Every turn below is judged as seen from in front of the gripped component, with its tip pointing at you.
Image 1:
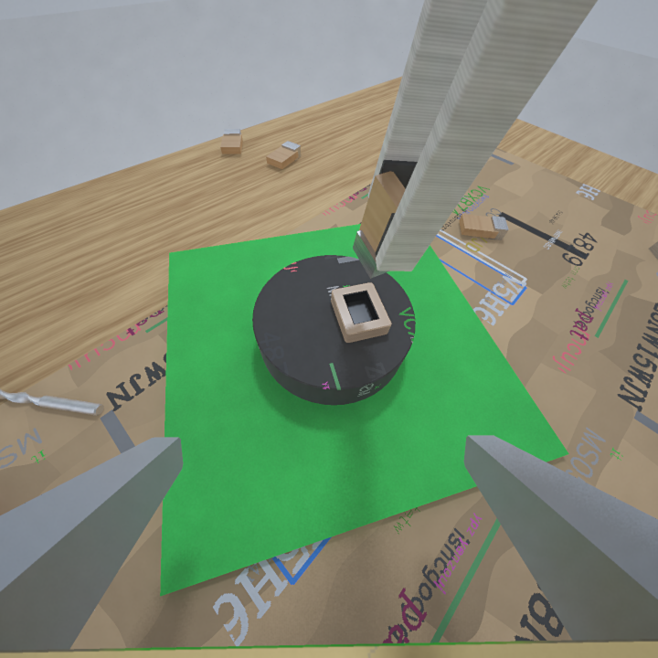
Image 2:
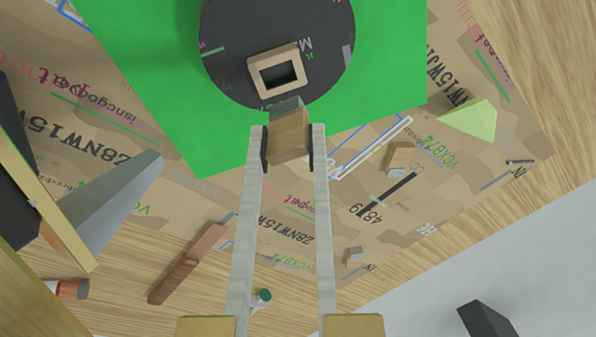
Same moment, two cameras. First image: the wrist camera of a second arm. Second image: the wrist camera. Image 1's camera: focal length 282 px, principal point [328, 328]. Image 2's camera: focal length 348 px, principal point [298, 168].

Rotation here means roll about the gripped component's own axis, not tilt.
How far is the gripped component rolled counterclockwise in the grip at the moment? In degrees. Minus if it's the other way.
-23
